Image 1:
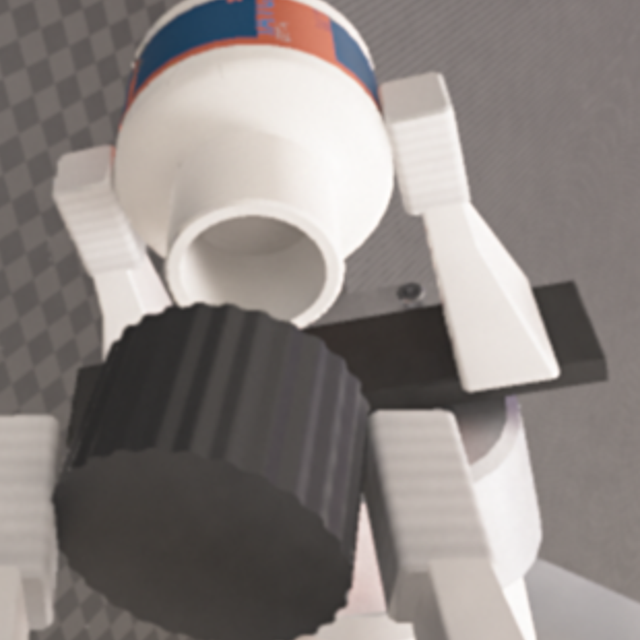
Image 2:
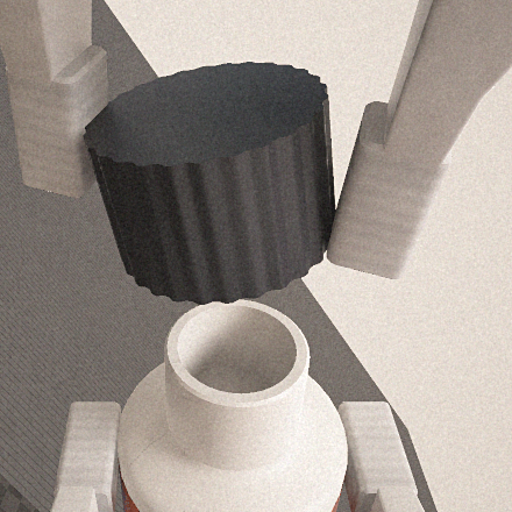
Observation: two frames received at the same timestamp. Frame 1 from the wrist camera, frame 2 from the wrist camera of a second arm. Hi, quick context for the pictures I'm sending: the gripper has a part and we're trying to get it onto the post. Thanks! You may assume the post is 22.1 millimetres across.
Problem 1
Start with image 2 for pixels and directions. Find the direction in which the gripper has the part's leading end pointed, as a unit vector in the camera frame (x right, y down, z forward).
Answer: [0.18, 0.83, 0.53]
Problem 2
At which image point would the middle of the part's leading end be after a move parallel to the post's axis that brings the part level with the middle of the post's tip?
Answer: [221, 342]
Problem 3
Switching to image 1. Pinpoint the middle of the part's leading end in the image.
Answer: [232, 402]
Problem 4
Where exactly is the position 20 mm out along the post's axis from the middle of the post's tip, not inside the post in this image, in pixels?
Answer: [254, 397]
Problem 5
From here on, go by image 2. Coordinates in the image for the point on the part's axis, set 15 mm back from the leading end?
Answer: [207, 129]
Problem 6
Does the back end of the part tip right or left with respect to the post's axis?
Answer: Left
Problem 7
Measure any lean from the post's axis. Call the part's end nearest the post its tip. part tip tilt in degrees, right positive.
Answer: 11
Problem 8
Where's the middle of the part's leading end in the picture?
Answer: [226, 231]
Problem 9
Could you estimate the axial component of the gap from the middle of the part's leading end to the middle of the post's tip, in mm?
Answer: 21 mm
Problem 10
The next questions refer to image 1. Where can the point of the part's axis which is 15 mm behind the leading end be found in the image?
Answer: [202, 525]
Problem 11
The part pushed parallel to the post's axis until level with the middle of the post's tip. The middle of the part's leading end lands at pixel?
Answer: [234, 273]
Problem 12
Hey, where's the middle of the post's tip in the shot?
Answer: [253, 273]
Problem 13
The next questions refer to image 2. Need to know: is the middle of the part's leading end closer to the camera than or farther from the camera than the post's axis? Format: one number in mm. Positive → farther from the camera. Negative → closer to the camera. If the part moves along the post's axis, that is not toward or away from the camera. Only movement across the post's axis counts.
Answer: 0
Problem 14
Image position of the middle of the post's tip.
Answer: [236, 345]
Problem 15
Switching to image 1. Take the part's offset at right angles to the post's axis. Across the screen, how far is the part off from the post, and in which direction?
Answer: 2 mm to the left
